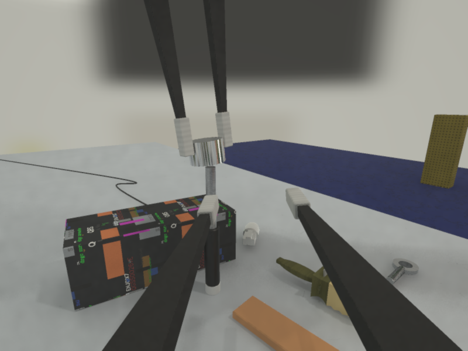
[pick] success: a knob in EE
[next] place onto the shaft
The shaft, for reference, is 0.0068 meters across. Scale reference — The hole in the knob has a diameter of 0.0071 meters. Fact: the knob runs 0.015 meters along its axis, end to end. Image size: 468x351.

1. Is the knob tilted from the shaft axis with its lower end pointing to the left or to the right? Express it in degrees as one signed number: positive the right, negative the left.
+7

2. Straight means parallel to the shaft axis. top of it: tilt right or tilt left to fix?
right

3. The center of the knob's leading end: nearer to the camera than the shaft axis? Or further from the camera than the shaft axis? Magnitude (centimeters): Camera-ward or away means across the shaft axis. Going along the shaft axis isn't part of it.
Can't tell exactly from this view: somewhere between 0.90 cm nearer and 0.30 cm further. A closer look or another angle would help.
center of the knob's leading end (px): [208, 162]
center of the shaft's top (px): [210, 166]
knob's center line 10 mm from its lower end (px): [205, 147]
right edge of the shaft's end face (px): [215, 166]
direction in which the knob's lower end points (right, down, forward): [0.11, 0.96, 0.27]
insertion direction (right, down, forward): [0.00, 0.96, 0.27]
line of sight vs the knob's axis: 78 degrees
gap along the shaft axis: 0.30 cm
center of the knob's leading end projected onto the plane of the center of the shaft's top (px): [208, 166]
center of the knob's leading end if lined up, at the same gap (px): [210, 162]
